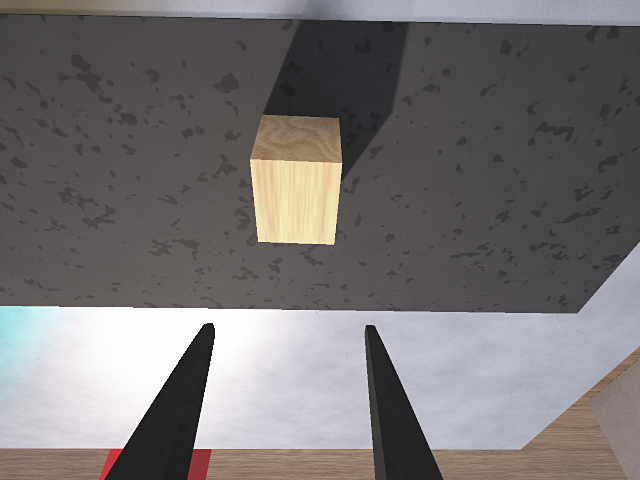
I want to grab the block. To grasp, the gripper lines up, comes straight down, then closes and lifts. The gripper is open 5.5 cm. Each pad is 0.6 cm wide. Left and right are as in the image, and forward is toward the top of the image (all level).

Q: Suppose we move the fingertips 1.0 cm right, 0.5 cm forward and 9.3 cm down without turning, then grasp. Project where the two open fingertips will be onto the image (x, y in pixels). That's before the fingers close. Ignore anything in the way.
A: [268, 174] and [370, 175]

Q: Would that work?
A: No.
